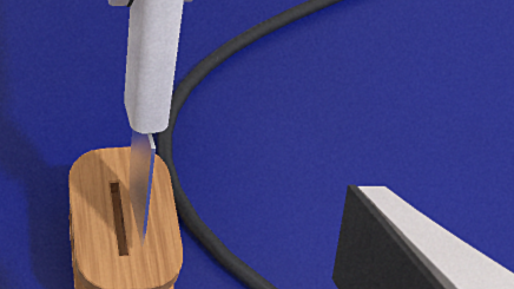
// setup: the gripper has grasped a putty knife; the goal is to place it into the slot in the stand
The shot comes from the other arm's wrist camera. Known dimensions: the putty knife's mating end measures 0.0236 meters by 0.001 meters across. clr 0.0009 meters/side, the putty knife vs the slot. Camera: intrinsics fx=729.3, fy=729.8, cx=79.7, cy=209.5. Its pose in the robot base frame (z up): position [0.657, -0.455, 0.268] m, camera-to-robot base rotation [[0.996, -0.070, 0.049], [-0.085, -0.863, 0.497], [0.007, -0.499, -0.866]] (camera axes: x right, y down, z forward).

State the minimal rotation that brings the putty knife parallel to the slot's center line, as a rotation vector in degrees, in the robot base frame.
[13, -1, 0]
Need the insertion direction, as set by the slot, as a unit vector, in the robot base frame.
[0.00, 0.00, -1.00]
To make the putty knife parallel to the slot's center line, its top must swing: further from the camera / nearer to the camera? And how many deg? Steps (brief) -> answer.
Lower end at (135, 218)
50 mm back along its center line: (148, 82)
If it were straight, that would be at (151, 115)
The difference has a component of 35.7 px further from the camera
At about 3.24 px/mm, that's 35.7 / 3.24 = 11.0 mm
Its top leans asin(11.0 / 50) = 13° that way, so its lower end points nearer to the camera
So: 13 deg nearer
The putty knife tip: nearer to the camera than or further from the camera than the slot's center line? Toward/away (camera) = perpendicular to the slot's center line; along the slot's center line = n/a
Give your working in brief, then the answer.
Lower end at (135, 218), slot at (119, 217)
Gap along the axis ≈ 2.8 mm
Pushed straight in, it lands at (135, 223)
Its miss has a component of 3.7 px nearer to the camera
Scale that way ≈ 2.89 px/mm
Offset = 3.7 / 2.89 = 1.3 mm
So: nearer
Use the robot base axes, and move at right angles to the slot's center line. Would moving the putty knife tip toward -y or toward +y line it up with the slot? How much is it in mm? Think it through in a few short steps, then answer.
Move to the right ≈ -5.0 mm, along [0.97, -0.23, 0.00]
Move further from the camera ≈ 1.3 mm, along [0.23, 0.97, 0.00]
y: -5.0 × -0.23 + 1.3 × 0.97 = 2.4 mm
So: 2.4 mm +y
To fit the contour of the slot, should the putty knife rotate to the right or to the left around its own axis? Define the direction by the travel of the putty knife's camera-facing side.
left
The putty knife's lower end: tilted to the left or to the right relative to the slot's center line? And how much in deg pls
2 deg right
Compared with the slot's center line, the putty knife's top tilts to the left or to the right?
left
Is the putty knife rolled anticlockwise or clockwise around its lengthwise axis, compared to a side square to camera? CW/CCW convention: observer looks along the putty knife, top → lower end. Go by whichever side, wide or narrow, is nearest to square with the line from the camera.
anticlockwise
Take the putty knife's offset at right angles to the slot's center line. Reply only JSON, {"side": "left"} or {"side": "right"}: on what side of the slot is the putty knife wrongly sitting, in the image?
{"side": "right"}
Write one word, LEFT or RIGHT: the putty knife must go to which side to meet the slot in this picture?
LEFT
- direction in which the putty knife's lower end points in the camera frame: [-0.01, 0.68, 0.73]
